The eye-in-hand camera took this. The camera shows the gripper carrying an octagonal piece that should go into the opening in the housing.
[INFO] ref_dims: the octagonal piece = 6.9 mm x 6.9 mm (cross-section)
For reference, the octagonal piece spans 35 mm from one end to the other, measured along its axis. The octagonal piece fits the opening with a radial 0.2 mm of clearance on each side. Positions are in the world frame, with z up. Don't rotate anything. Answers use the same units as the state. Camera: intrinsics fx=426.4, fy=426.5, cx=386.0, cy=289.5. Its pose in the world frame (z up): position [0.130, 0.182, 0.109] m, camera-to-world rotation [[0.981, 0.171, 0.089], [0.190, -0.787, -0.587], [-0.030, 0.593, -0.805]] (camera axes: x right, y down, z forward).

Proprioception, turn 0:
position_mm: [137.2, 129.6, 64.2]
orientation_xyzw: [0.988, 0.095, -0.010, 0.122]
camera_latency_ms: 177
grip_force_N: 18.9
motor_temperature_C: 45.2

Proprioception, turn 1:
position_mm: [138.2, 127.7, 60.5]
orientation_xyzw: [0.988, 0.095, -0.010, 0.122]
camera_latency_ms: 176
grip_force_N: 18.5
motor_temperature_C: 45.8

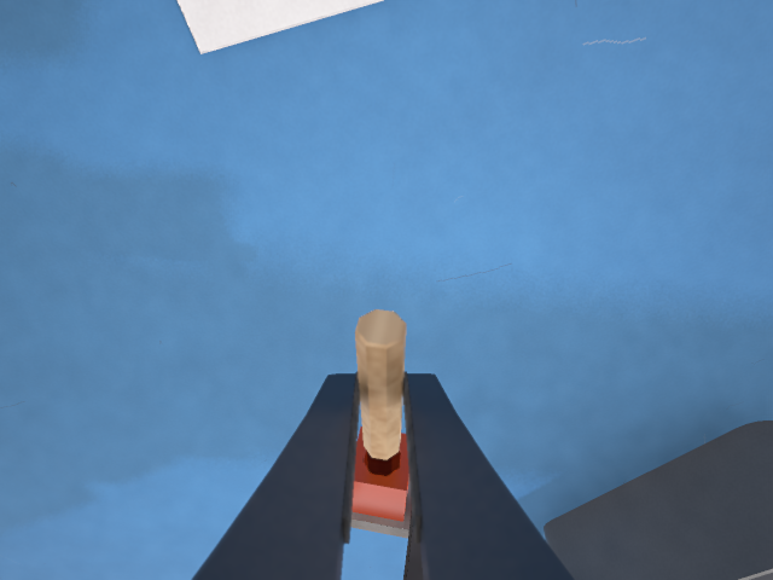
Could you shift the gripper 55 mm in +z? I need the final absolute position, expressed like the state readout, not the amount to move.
[138.2, 127.7, 115.5]

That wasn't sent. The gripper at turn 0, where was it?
[137.2, 129.6, 64.2]
